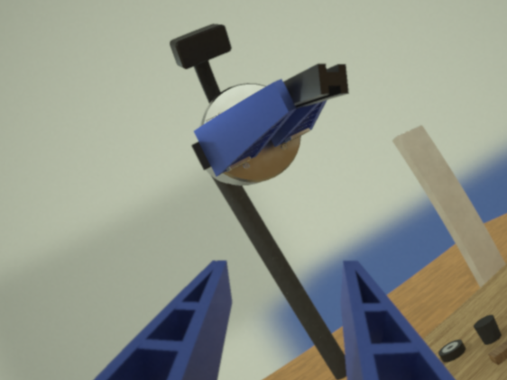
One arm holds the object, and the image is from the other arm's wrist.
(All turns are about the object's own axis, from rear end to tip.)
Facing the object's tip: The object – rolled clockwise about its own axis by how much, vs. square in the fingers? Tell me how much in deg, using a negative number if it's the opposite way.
19

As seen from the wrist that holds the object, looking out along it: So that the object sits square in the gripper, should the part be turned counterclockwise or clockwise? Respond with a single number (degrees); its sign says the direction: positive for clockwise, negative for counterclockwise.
19

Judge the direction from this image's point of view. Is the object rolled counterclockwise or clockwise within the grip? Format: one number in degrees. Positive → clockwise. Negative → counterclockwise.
19

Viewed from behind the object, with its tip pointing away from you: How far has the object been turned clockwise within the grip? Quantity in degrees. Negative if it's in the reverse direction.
-19
